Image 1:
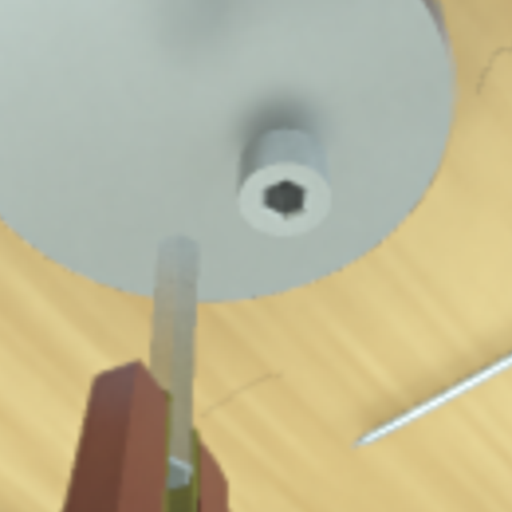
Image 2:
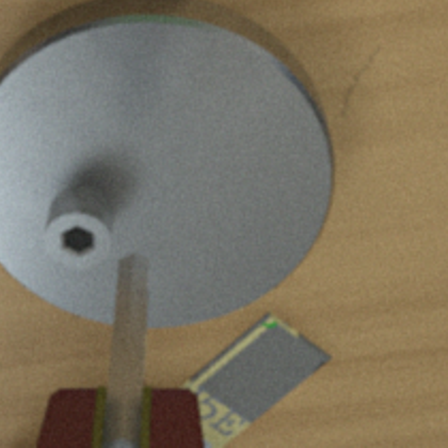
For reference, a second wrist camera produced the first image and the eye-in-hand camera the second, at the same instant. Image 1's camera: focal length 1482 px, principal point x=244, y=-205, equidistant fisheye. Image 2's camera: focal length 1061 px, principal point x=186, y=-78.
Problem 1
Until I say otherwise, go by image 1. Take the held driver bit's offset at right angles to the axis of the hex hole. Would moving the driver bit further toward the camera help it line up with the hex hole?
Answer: No
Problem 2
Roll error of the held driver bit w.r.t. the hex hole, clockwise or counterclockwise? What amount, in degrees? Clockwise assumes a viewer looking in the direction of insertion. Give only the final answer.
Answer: 0°
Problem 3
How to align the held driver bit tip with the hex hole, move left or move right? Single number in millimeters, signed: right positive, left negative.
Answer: 12.4
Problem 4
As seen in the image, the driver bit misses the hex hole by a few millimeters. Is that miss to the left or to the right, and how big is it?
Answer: To the left, 12.4 mm
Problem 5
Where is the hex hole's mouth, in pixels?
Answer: x=285, y=200
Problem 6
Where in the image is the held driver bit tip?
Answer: x=178, y=249
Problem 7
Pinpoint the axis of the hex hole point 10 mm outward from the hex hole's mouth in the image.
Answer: x=287, y=252
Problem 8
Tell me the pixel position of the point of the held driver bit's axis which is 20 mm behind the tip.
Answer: x=171, y=373
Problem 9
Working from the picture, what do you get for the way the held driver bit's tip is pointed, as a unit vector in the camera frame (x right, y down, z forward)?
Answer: [0.00, -0.38, 0.93]
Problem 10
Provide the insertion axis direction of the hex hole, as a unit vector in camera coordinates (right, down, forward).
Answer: [0.00, -0.38, 0.93]
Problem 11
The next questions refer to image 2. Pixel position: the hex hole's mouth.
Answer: x=77, y=241
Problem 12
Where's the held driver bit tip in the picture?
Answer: x=134, y=265
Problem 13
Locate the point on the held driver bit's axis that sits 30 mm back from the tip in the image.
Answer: x=123, y=428
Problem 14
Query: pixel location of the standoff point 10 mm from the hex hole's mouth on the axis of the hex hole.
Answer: x=71, y=282
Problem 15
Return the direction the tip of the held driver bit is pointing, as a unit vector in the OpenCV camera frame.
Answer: [0.00, -0.38, 0.93]
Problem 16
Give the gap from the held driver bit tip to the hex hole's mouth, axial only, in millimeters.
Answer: 16.1 mm
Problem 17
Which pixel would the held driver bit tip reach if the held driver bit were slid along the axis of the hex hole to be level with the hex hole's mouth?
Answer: x=138, y=198
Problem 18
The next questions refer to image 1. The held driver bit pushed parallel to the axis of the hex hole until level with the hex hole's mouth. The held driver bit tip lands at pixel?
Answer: x=183, y=164
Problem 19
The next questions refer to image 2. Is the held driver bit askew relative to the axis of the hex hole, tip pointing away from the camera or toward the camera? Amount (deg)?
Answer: 0°
